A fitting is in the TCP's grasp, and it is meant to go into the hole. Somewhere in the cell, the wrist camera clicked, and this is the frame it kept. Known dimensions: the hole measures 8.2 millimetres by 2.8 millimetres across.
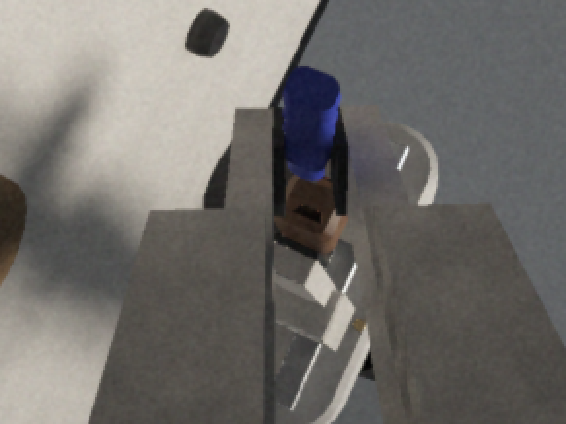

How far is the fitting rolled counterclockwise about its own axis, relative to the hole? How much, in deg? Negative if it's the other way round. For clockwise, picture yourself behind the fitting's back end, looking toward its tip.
2

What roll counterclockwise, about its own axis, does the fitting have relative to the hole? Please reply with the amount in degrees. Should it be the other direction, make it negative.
2

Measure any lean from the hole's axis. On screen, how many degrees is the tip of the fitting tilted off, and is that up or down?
2°, up

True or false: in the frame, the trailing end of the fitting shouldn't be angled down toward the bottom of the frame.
True

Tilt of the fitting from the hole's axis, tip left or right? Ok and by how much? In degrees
7° left

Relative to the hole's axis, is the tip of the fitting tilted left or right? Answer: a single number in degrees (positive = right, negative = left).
-7

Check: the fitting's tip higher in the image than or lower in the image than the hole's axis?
higher

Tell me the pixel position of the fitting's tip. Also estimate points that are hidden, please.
(305,175)

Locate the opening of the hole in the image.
(309,212)

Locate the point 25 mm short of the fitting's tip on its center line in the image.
(307,148)

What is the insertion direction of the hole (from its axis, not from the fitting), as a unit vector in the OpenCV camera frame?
[0.15, 0.31, 0.94]

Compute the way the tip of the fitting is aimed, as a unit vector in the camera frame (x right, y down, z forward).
[0.02, 0.28, 0.96]

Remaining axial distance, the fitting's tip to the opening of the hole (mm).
Hard to tell when looking along the axis: roughly 16 to 42 mm. A side view would help.

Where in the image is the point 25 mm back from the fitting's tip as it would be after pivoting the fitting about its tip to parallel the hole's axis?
(293,145)

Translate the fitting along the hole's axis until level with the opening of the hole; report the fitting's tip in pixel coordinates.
(314,200)
